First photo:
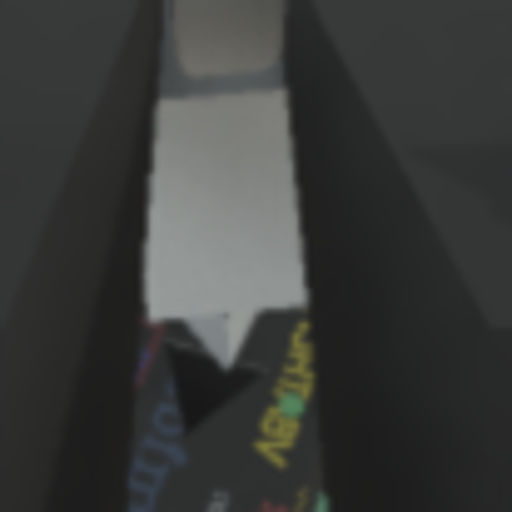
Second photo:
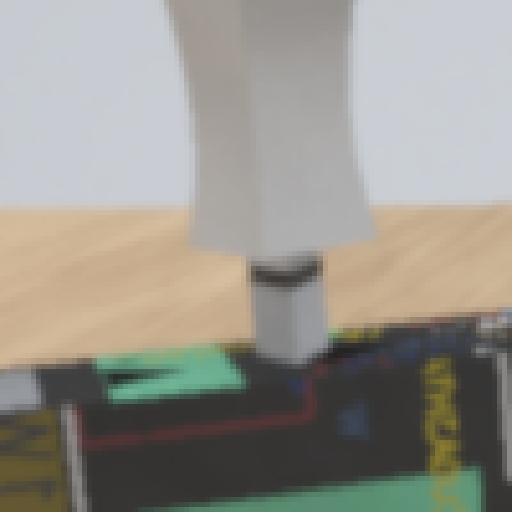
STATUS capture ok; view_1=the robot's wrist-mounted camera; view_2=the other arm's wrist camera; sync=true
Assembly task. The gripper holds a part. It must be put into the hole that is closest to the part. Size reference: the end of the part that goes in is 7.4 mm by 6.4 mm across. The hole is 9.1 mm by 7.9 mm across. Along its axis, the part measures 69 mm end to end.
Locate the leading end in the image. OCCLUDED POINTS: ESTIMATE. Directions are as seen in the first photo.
(221, 330)
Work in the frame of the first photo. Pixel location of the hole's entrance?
(205, 380)
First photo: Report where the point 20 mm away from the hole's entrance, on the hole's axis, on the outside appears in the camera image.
(204, 225)
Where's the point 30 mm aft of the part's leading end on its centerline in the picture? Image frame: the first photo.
(220, 87)
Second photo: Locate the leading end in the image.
(294, 355)
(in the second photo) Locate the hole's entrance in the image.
(344, 350)
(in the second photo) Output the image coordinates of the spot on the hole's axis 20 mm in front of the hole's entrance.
(326, 153)
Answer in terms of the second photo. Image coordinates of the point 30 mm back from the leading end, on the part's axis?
(265, 54)
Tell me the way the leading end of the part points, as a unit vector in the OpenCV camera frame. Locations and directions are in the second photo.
[0.05, 0.96, 0.27]
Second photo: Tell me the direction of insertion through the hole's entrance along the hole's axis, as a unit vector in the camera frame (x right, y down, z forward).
[0.05, 0.96, 0.27]
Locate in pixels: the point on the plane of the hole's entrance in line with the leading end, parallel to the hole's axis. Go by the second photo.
(294, 357)
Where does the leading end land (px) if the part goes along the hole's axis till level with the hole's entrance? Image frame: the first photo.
(221, 331)
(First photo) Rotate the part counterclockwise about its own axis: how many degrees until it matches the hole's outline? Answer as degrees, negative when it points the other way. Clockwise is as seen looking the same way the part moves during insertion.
-25
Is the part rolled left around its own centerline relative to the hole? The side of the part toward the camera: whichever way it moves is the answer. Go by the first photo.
No
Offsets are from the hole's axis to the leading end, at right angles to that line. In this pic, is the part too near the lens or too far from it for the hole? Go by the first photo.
Too far
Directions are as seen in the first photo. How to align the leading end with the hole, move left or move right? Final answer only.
Left
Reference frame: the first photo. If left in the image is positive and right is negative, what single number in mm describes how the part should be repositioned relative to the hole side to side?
+1.4 mm
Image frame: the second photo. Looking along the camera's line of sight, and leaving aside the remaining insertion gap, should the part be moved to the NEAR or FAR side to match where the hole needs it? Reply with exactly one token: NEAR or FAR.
FAR
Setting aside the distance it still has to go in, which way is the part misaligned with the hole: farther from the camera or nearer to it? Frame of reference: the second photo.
Nearer
